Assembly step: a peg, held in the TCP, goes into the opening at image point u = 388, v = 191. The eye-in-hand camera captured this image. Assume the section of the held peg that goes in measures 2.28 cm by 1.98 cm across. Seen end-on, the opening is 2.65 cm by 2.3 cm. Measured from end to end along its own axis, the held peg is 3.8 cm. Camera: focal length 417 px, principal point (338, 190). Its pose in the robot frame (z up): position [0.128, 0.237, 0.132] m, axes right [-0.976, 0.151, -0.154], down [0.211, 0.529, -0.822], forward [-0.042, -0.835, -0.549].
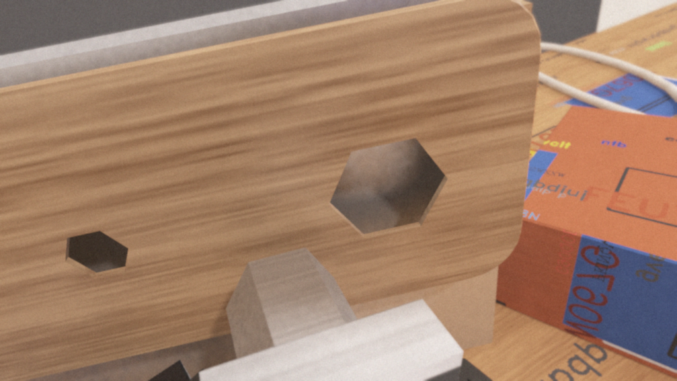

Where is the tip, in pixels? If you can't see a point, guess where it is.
(281, 290)
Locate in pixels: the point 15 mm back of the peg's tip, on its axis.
(302, 345)
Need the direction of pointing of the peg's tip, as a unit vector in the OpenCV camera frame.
[-0.37, -0.47, 0.81]
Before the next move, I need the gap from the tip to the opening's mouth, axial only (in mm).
10.5
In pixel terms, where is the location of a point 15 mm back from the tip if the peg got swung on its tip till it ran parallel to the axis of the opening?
(284, 352)
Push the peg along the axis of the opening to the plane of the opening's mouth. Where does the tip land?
(279, 256)
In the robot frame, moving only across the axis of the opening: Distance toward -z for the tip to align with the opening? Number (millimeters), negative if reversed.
-11.2
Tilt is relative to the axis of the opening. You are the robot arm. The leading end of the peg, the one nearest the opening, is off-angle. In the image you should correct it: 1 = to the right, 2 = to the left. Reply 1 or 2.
1
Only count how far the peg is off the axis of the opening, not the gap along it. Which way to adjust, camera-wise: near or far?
Near.
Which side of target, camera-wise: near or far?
Far.
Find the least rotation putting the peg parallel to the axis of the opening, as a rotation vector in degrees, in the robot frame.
[0, 0, -13]
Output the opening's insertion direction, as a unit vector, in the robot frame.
[0.00, -1.00, 0.00]
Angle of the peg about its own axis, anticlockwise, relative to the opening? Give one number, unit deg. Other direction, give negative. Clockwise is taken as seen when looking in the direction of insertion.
-8
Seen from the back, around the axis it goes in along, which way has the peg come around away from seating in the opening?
Clockwise
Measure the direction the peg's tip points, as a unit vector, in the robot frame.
[0.23, -0.97, 0.00]
